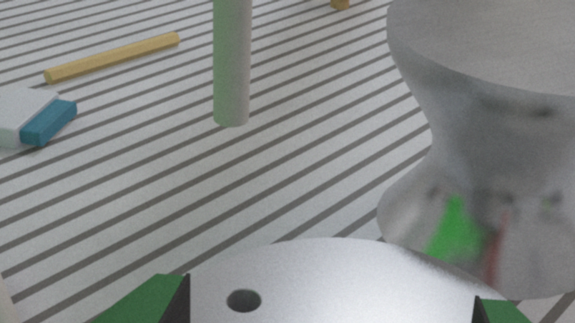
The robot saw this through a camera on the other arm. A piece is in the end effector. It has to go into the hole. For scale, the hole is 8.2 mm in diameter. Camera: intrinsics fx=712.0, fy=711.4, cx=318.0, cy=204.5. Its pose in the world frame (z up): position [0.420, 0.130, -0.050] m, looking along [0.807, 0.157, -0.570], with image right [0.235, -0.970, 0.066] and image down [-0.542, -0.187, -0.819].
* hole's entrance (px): [243, 300]
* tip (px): [231, 118]
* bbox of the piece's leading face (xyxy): [213, 109, 248, 127]
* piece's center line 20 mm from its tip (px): [232, 26]
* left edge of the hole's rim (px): [226, 300]
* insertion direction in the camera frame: [-0.07, 0.82, 0.57]
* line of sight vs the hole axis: 47.4 degrees
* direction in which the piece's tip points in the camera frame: [-0.09, 0.80, 0.60]
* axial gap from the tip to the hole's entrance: 46 mm
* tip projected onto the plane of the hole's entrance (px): [231, 287]

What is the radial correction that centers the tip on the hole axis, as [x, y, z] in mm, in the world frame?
[-3.6, -4.3, 0.0]

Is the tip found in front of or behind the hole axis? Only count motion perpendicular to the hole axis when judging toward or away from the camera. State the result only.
behind

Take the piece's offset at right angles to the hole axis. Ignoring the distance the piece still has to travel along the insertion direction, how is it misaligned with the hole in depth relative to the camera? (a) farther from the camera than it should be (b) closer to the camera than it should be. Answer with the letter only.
a

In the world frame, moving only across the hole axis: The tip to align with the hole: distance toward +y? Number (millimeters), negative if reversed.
-4

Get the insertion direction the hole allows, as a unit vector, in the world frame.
[0.00, 0.00, -1.00]

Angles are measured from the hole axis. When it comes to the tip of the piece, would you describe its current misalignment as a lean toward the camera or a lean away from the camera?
Away

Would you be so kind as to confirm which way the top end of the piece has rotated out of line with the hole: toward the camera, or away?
Toward

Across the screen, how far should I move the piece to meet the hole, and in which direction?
3 mm to the right

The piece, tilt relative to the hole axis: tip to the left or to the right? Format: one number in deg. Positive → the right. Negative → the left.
-1.0
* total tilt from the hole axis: 2.5 degrees
